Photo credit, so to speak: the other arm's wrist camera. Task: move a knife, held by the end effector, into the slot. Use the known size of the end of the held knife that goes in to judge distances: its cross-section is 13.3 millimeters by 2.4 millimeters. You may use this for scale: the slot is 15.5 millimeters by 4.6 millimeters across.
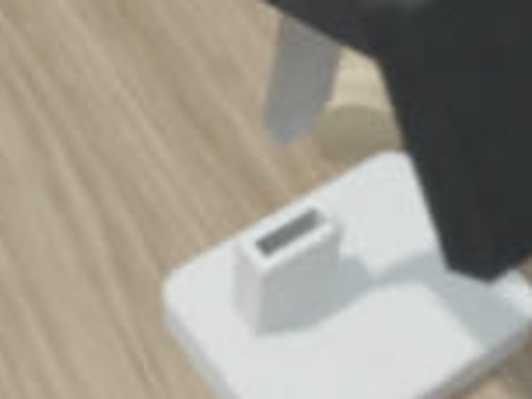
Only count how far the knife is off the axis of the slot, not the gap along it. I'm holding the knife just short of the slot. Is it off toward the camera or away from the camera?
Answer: It's off away from the camera.
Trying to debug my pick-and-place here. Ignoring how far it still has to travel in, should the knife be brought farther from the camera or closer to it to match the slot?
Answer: Closer
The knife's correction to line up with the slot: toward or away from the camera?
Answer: Toward
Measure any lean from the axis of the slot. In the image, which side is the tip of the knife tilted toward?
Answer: Left
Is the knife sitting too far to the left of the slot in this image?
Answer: Yes
